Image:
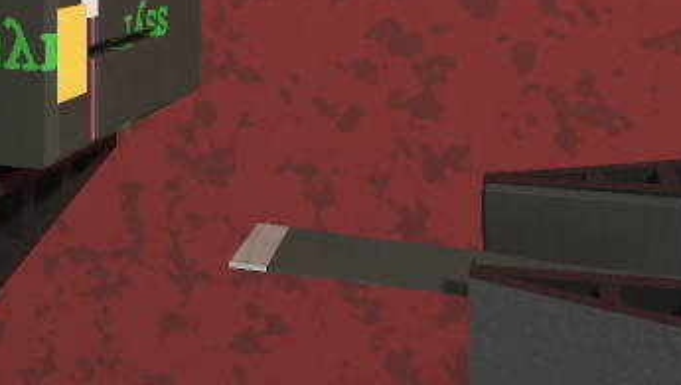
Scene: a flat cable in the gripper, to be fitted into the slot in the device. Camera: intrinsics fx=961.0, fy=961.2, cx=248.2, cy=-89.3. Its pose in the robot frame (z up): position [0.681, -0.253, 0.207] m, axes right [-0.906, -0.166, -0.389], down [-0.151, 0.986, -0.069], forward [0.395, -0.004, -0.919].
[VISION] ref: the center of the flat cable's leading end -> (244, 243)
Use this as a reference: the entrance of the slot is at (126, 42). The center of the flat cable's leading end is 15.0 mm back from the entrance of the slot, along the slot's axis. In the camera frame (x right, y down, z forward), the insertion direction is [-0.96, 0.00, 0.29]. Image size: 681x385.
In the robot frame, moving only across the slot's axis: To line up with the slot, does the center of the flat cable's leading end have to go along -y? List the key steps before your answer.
Move toward the bottom of the picture ≈ -22.0 mm, along [-0.17, 0.97, 0.18]
Move to the far side ≈ -5.3 mm, along [0.07, 0.19, -0.98]
y: -22.0 × 0.97 + -5.3 × 0.19 = -22.3 mm
Answer: yes
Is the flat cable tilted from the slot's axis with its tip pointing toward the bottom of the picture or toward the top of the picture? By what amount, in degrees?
up, 2°
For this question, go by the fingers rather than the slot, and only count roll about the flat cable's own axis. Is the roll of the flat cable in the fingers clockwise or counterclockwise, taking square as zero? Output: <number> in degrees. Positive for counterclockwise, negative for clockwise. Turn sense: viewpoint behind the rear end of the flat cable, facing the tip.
-13
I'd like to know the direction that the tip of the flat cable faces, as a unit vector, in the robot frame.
[0.97, 0.10, 0.23]
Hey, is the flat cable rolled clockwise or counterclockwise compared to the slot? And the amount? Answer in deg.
clockwise, 6°
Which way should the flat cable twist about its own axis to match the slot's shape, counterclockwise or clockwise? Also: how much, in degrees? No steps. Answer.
counterclockwise, 6°
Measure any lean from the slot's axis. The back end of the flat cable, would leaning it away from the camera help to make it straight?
No
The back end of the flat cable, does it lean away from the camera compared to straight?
Yes
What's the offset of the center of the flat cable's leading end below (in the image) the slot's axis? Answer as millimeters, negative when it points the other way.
22.0
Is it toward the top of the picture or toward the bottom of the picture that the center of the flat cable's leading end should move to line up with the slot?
up
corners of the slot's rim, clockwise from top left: (88, 47), (158, 26), (158, 37), (88, 60)
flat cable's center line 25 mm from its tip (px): (464, 270)
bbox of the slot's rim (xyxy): [88, 26, 158, 60]
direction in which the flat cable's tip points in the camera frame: [-0.98, -0.06, 0.17]
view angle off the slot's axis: 66°
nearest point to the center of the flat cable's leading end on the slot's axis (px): (245, 47)
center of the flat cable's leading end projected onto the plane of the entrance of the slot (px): (125, 230)
